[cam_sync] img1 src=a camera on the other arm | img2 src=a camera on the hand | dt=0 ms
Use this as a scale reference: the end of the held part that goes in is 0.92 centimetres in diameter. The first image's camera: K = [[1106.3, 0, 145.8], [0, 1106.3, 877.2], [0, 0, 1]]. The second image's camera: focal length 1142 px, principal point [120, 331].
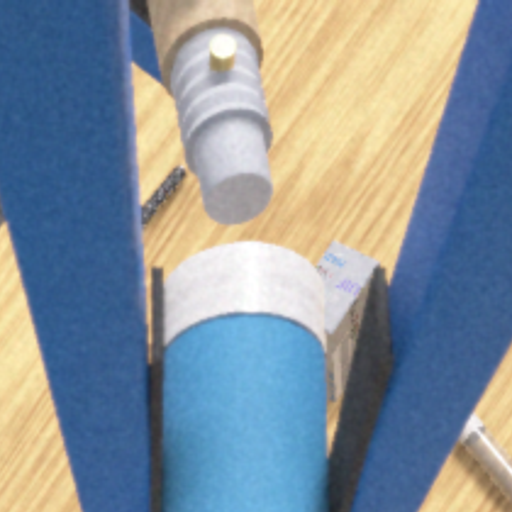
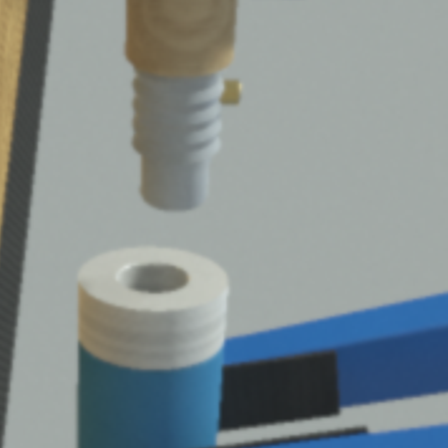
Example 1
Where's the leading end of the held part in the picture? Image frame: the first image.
[238, 199]
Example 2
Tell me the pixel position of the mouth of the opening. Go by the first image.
[241, 300]
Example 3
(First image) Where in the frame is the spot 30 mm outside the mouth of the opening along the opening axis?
[238, 93]
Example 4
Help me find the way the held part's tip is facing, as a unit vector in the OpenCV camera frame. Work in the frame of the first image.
[0.16, 0.97, -0.16]
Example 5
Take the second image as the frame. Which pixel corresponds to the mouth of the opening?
[152, 277]
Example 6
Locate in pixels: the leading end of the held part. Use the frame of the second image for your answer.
[173, 195]
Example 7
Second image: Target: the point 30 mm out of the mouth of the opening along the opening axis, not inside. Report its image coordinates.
[161, 64]
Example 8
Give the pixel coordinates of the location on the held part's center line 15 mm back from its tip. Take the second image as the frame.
[177, 92]
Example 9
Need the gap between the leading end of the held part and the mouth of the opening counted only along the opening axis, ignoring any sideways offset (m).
0.0124
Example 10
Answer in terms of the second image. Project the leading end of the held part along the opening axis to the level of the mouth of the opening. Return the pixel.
[170, 278]
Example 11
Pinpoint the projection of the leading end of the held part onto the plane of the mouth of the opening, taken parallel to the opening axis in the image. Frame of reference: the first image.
[240, 287]
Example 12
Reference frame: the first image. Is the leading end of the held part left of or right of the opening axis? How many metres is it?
0.0001 m left
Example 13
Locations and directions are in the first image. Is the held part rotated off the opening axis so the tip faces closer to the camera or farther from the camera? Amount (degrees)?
0.3° closer
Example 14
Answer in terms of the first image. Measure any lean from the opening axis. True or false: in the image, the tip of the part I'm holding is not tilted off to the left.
True
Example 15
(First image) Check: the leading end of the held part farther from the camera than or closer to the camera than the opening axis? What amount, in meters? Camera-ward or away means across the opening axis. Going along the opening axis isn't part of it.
0.0024 m closer
